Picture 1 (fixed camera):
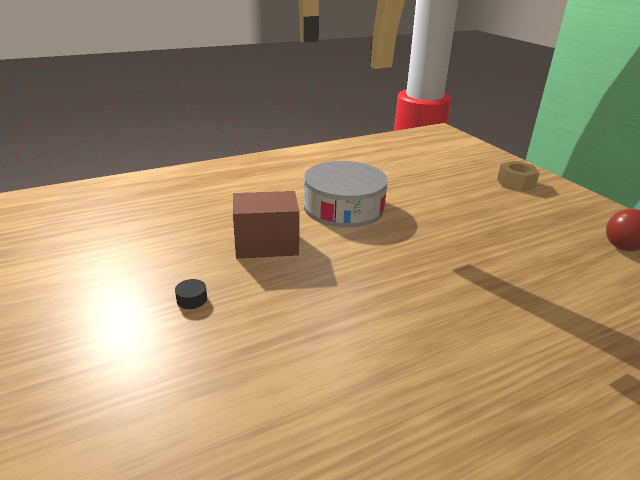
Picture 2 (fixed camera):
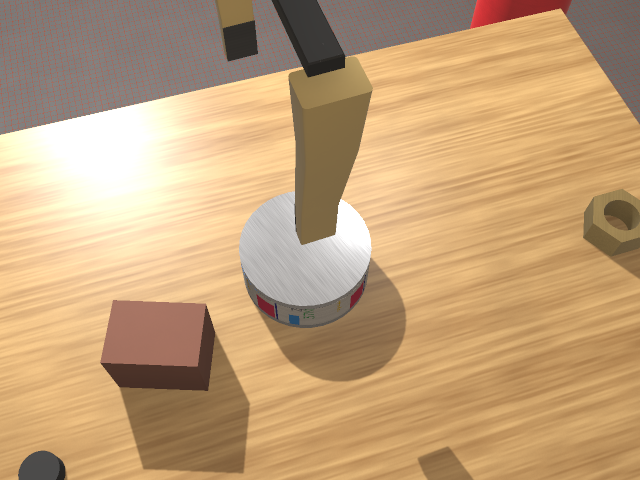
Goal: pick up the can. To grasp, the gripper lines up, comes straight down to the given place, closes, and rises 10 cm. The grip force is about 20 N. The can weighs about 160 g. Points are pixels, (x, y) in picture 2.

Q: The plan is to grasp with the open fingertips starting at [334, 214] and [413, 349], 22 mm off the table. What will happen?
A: A finger hits the can on the way in.
